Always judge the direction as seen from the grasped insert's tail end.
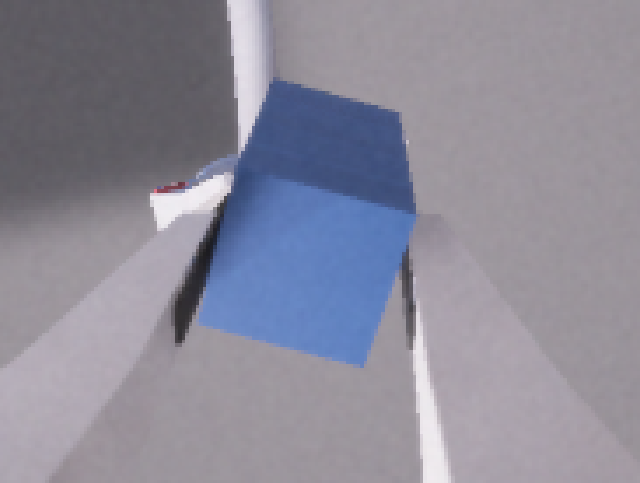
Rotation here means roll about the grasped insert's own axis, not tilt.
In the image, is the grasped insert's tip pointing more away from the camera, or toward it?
Away
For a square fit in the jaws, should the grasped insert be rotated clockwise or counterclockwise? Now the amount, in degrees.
Counterclockwise, 16°
